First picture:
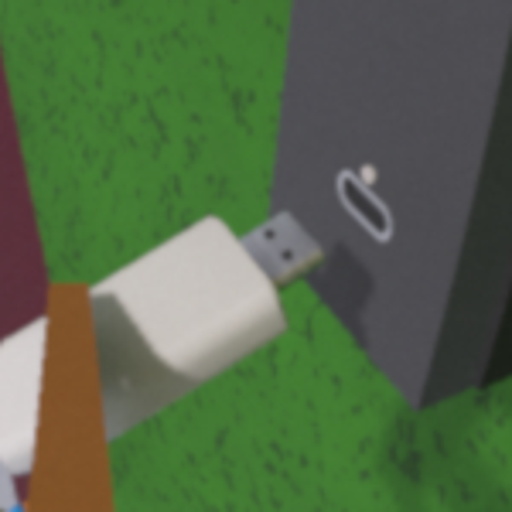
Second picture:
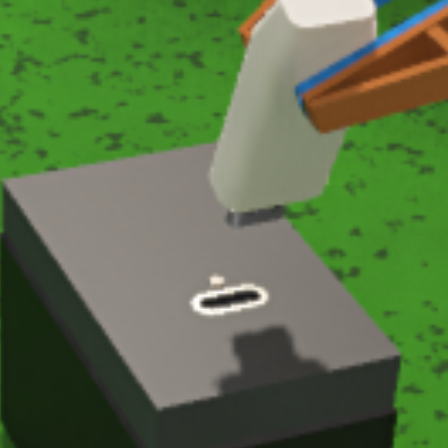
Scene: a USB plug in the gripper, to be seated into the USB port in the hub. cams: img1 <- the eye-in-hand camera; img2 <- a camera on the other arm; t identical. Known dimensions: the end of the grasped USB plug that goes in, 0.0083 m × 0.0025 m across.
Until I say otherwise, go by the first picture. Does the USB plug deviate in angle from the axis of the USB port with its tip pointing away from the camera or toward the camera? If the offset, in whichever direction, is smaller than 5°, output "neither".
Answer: toward
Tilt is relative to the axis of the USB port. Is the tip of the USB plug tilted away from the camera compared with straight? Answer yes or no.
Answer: no
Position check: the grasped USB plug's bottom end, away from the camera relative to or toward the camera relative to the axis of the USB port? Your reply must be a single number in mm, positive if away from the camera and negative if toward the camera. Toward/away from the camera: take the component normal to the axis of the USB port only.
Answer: -4.4
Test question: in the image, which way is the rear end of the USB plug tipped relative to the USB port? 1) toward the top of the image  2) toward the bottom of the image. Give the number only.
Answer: 2
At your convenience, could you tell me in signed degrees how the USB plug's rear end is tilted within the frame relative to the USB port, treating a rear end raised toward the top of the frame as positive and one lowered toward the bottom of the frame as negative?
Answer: -14°
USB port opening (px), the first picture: (364, 205)
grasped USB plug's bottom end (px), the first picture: (306, 235)
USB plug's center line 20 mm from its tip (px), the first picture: (147, 335)
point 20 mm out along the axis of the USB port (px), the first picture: (211, 254)
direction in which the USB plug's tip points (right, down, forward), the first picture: [0.86, -0.51, 0.08]
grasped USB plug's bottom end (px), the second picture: (254, 217)
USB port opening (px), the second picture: (230, 299)
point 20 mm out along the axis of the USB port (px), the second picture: (240, 168)
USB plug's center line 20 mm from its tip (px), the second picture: (289, 116)
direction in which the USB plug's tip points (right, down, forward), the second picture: [-0.17, 0.47, 0.87]
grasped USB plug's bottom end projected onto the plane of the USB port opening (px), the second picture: (248, 285)
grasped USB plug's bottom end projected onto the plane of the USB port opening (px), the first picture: (387, 208)
